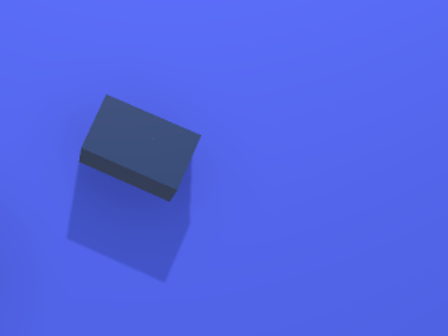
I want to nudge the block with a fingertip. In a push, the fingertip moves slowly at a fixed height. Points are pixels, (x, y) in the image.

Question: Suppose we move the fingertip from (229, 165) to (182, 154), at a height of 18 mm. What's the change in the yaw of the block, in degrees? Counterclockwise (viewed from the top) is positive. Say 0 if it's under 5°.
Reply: 0
